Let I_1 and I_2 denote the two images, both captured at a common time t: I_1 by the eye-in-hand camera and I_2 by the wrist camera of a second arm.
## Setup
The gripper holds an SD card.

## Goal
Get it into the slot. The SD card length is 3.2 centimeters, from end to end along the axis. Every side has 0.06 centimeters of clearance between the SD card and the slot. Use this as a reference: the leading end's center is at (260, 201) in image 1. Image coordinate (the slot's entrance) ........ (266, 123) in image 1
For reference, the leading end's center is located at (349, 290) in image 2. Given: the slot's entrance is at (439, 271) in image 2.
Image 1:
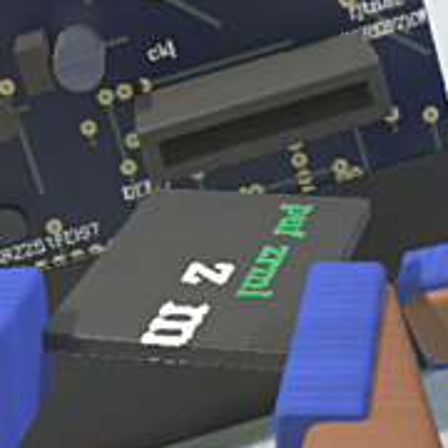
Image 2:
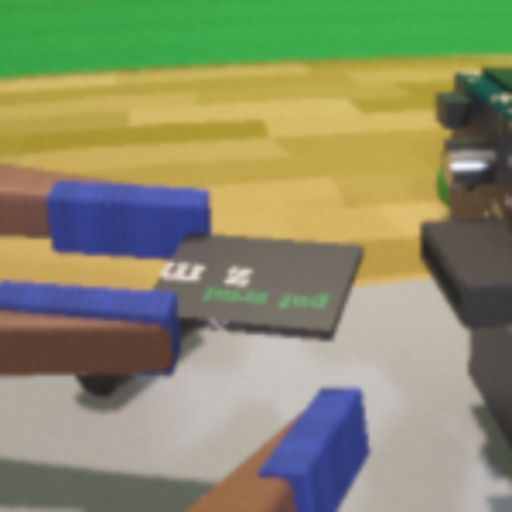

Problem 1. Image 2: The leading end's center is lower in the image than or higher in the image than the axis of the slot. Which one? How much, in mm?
Lower, 2.0 mm
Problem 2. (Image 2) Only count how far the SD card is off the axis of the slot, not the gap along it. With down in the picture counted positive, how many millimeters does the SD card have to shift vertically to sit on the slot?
-2.0 mm
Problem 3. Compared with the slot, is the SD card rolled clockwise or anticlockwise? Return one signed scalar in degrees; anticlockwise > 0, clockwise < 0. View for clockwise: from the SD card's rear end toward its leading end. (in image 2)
-12
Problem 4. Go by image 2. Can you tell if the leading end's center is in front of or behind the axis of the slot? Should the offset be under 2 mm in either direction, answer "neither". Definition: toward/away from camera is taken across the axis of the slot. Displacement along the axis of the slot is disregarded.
Behind
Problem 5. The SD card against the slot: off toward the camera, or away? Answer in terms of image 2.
away
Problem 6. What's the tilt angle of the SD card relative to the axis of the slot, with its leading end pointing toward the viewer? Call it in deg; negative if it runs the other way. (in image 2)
20
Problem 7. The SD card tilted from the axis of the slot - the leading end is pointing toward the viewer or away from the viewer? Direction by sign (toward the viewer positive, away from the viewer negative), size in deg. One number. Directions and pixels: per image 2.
20
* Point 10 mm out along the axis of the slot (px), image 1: (274, 151)
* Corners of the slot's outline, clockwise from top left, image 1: (156, 142), (367, 79), (374, 105), (164, 168)
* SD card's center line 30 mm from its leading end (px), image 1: (170, 341)
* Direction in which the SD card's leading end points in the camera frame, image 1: [0.26, -0.36, 0.90]
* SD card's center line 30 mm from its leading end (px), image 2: (175, 276)
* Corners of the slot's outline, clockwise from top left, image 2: (422, 234), (460, 293), (459, 313), (421, 253)
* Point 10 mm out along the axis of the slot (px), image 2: (378, 276)
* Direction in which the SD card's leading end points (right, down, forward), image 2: [1.00, 0.08, -0.03]
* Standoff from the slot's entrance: 14.2 mm
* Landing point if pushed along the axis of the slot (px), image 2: (434, 284)
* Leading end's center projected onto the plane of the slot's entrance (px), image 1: (249, 158)
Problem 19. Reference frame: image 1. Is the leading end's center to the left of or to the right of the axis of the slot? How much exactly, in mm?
Left, 2.9 mm
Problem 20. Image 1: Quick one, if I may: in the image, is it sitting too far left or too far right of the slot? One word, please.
left
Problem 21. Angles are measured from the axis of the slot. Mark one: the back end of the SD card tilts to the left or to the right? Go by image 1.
left
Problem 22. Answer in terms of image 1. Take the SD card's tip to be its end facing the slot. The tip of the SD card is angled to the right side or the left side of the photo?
It is angled to the right side.
